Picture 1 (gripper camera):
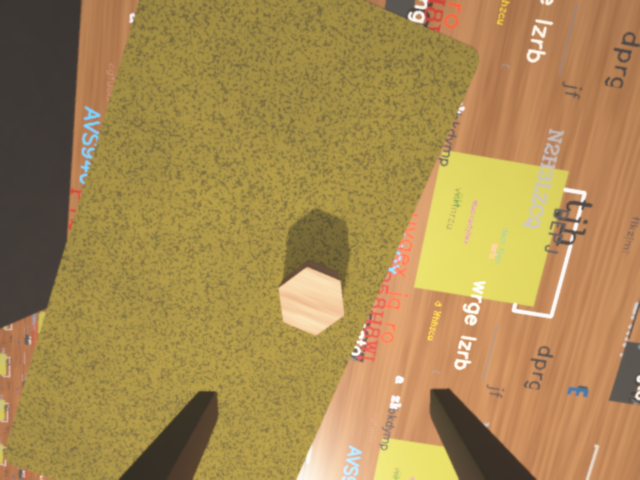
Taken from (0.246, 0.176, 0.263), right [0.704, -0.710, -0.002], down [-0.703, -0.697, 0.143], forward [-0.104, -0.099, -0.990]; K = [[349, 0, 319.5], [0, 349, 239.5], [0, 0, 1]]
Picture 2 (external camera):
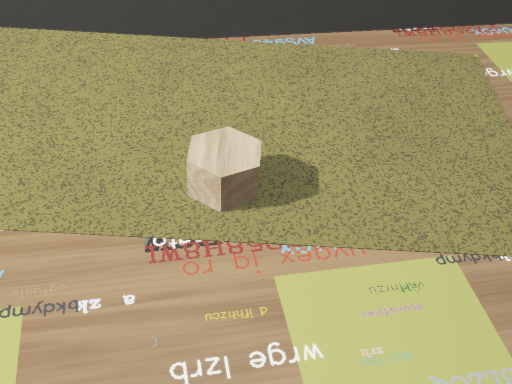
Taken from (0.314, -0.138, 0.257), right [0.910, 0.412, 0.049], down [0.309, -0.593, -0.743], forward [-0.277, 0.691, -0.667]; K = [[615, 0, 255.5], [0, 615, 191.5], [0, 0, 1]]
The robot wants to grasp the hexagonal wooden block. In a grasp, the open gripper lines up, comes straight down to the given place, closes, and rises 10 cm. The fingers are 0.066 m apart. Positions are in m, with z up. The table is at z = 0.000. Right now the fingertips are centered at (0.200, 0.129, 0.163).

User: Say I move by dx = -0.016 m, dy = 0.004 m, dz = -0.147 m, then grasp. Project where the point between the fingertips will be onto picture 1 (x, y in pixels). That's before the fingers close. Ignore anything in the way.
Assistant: (303, 291)

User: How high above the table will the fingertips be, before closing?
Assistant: 0.016 m

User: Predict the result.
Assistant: It's held firmly, and lifts cleanly.

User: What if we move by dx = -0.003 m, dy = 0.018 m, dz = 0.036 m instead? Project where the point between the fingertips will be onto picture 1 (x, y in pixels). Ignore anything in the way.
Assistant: (256, 460)

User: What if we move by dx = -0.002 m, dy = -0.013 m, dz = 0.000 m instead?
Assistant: (347, 432)
